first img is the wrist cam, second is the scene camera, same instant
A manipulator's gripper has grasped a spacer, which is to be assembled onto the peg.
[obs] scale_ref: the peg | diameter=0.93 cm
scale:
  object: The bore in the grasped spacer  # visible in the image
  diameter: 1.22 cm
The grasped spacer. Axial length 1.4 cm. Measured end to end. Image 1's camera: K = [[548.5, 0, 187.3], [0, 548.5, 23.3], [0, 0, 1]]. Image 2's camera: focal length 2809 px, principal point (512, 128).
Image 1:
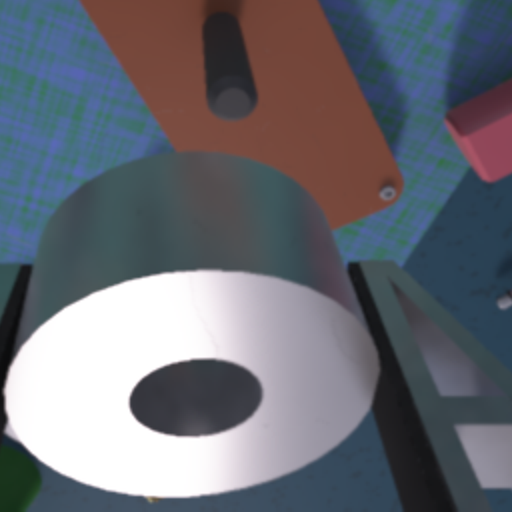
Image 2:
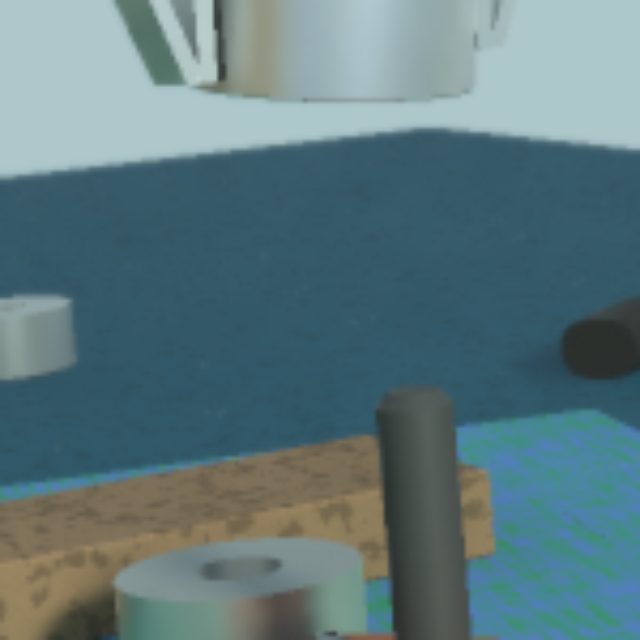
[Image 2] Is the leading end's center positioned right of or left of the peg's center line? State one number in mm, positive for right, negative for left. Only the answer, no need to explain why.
-6.7
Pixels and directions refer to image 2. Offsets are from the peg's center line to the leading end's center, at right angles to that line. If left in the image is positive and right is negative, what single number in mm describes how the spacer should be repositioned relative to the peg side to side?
-6.7 mm
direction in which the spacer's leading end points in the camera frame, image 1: [-0.06, -0.45, 0.89]
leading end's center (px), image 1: (186, 265)
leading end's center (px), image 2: (330, 85)
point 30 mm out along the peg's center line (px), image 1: (251, 221)
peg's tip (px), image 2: (413, 390)
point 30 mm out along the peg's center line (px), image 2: (392, 137)
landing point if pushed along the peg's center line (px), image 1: (186, 104)
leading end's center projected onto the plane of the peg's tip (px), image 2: (356, 402)
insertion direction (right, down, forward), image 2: [0.08, 0.99, 0.09]
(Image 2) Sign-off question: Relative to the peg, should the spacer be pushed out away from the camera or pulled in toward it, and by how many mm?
Out away from the camera, 4.7 mm
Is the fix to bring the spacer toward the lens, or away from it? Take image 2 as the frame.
Away from the lens, 4.7 mm.
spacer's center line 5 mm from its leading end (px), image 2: (331, 41)
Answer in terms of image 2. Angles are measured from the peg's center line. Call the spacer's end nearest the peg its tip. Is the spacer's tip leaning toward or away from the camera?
It's leaning away from the camera.
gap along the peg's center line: 37.0 mm
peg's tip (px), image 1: (233, 103)
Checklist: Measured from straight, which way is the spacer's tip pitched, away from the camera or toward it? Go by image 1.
The tip is pitched 6° toward the camera.
